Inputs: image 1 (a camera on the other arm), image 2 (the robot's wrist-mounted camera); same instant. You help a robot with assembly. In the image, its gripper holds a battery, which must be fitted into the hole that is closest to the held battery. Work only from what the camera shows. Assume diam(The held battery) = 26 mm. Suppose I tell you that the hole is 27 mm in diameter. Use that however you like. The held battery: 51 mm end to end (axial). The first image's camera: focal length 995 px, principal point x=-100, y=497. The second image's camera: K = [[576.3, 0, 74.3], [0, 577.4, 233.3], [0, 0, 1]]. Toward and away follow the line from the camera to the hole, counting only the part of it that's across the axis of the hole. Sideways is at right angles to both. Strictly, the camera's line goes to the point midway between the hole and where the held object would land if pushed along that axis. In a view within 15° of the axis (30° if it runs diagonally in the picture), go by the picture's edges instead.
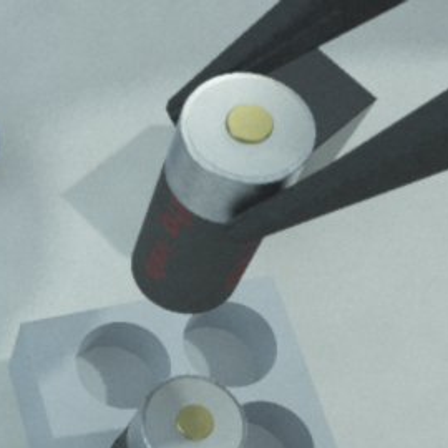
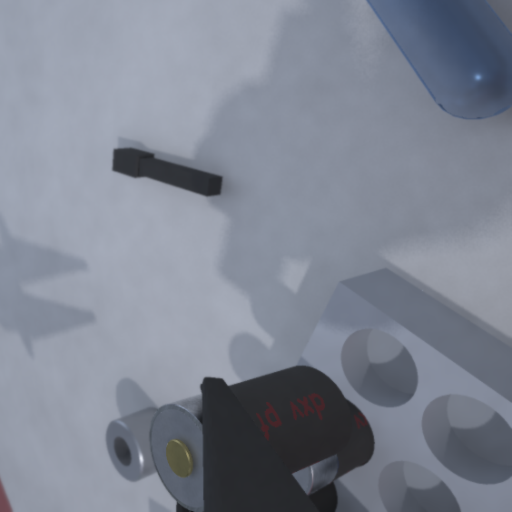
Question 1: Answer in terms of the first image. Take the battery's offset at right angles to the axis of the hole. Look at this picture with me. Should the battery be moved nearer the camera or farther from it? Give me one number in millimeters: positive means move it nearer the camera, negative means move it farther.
+6.5 mm
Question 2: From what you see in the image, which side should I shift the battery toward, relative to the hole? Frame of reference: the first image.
The left
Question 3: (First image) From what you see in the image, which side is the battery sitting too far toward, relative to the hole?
The right
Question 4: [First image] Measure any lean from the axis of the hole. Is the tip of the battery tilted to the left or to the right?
The tip is tilted to the right.
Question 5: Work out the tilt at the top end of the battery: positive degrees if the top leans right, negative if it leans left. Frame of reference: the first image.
-3°
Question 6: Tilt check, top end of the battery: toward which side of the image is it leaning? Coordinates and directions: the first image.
Left
